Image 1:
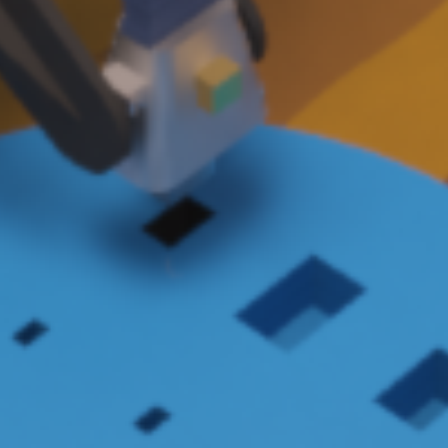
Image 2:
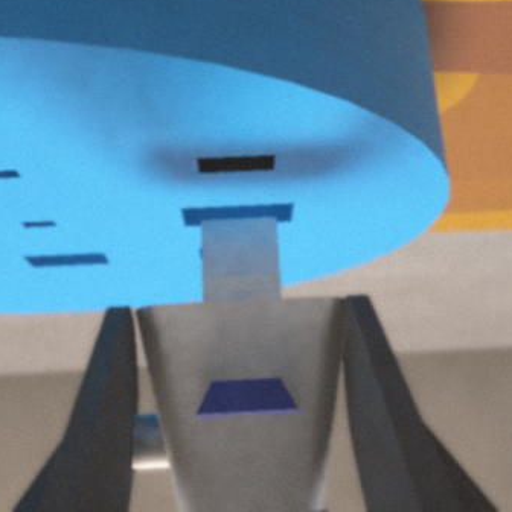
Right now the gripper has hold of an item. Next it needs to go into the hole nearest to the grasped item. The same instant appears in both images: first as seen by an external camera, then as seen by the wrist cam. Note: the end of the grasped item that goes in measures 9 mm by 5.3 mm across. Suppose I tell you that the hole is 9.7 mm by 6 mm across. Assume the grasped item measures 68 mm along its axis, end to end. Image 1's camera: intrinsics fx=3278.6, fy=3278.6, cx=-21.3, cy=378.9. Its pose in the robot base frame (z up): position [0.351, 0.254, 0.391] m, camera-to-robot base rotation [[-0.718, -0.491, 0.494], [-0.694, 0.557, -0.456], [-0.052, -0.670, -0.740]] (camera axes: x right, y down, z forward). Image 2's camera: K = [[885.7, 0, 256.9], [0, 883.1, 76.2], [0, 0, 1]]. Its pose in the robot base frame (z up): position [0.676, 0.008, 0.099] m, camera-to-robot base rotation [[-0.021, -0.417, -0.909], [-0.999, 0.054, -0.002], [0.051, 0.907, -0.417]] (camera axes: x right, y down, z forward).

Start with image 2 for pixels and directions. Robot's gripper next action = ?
It's lined up and straight, so push it straight in.
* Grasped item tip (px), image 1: (178,182)
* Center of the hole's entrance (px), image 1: (178,221)
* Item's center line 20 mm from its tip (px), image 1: (177,76)
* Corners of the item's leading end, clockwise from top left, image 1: (143,189), (186,158), (212,175), (169,207)
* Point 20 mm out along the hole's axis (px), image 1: (177,118)
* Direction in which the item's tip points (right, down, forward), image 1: [0.05, 0.67, 0.74]
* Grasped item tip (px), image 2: (238,224)
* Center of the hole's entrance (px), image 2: (236,164)
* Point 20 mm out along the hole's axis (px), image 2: (243,327)
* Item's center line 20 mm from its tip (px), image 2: (246,397)
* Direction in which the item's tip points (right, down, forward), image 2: [-0.05, -0.91, 0.42]
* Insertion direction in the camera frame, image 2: [-0.05, -0.91, 0.42]
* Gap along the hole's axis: 7.7 mm
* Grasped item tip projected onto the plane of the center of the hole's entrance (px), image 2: (236,164)
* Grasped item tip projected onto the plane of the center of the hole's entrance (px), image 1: (178,221)
